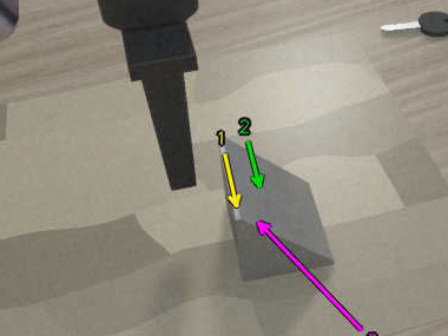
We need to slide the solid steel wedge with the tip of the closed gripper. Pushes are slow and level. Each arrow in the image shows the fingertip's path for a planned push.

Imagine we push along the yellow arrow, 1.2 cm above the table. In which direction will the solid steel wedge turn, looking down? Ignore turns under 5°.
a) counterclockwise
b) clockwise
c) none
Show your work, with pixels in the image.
The push goes from [225, 154] to [236, 205].
In the image, it goes mostly down.
The center of mass is at [263, 213]. Projected to the push's height, it's at [263, 218].
The push's line passes left of the center of mass.
Pushing down, left of the center of mass, turns it counterclockwise.
Answer: a
